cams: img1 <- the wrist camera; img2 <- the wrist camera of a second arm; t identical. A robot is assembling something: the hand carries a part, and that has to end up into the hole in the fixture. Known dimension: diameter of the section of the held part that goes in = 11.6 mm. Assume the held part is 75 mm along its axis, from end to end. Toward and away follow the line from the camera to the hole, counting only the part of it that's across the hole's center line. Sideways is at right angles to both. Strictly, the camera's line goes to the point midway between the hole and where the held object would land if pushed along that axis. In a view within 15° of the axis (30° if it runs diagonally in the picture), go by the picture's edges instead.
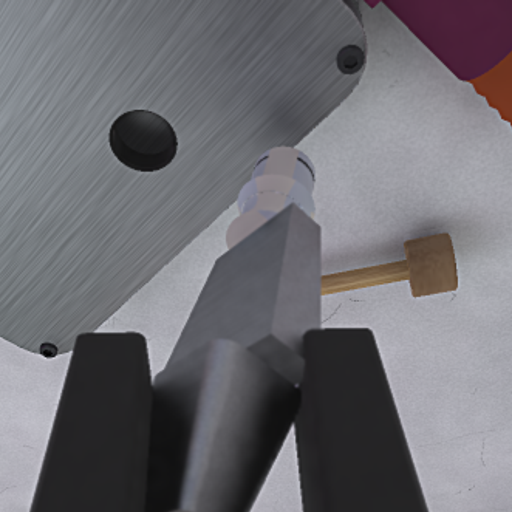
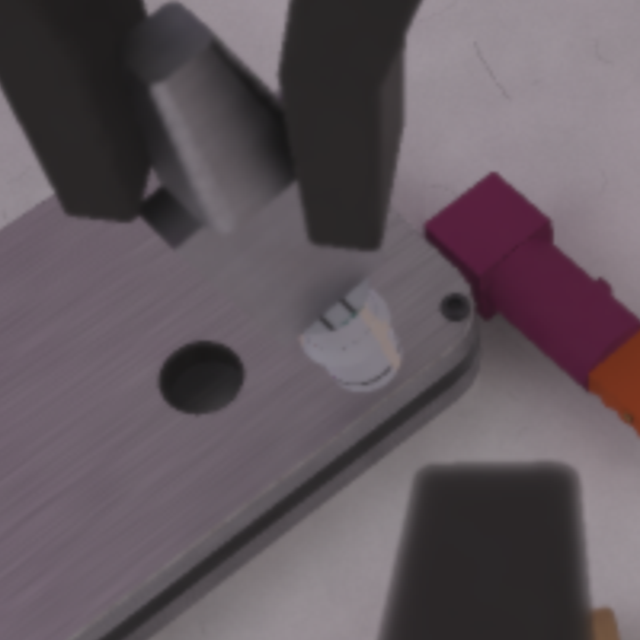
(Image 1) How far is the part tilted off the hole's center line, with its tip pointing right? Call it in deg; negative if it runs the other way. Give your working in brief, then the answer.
Tip at (285, 172)
50 mm back along its center line: (230, 377)
If it were straight, that would be at (290, 374)
The difference has a component of 57.0 px left
At about 7.01 px/mm, that's 57.0 / 7.01 = 8.1 mm
Its back end leans asin(8.1 / 50) = 9° that way, so its tip points right
So: 9
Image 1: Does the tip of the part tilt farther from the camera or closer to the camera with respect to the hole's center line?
Closer
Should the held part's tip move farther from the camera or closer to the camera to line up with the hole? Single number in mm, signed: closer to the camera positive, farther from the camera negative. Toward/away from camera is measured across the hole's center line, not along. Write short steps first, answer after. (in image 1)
Image 1: tip at (285, 172), hole at (143, 142)
Image 2: tip at (366, 360), hole at (201, 377)
Let g be the gap along the axis, d the offset away from image 1's camera, and s the offset to the right in image 1
s ≈ 28.0 mm
In image 1 it looks -1.6 mm out along the axis: 0.53 g + 0.83 d - 0.15 s = -1.6
In image 2 it looks -7.2 mm out along the axis: 0.54 g - 0.66 d - 0.53 s = -7.2
Solving: g = 10.1 mm, d = -3.3 mm
So: -3.3
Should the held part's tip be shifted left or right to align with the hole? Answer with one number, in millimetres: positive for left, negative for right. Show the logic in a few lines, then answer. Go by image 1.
Tip at (285, 172), hole at (143, 142)
Gap along the axis ≈ 10.1 mm
Pushed straight in, it lands at (284, 143)
Its miss has a component of 140.8 px right
Scale that way ≈ 5.04 px/mm
Offset = 140.8 / 5.04 = 27.9 mm
So: 27.9
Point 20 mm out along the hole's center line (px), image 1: (129, 201)
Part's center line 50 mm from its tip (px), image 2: (245, 171)
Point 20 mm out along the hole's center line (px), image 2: (170, 311)
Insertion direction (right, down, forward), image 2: [-0.03, 0.40, 0.92]
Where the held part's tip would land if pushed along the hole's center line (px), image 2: (375, 392)
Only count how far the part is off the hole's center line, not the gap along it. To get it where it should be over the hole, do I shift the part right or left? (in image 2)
left
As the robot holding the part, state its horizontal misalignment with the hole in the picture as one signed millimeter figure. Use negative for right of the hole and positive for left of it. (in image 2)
-25.0 mm
